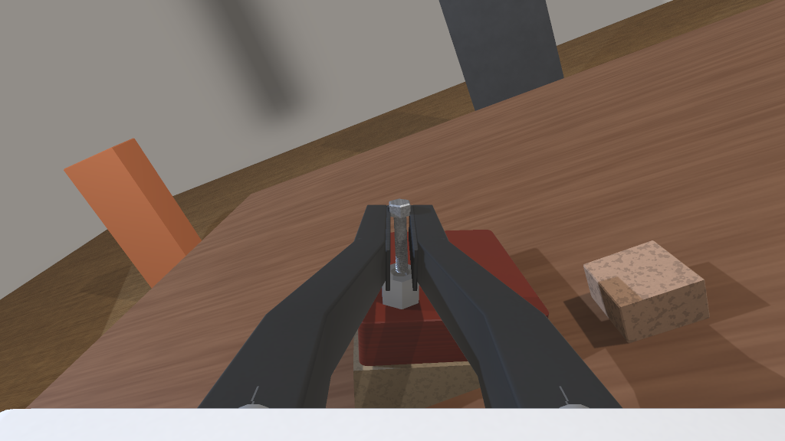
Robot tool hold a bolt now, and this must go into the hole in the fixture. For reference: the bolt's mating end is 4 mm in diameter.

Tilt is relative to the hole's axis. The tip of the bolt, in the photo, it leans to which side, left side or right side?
right

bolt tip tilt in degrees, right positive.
2.4

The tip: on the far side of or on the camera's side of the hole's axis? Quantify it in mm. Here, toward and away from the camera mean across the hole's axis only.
Far side, 0.4 mm

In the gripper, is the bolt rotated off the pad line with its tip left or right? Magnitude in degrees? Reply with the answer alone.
Right, 2.4 degrees

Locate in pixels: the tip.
(402, 270)

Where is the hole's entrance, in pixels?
(400, 271)

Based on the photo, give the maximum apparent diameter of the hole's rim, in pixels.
13 px

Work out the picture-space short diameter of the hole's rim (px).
7 px

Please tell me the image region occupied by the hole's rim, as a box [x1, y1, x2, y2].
[393, 268, 407, 275]

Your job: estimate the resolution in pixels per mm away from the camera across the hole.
1.5

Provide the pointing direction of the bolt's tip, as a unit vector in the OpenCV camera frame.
[0.04, 0.93, 0.37]

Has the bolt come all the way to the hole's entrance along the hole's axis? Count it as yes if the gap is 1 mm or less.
Yes

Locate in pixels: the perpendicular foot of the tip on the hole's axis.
(400, 271)

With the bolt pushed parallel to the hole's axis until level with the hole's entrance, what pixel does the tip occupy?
(402, 271)
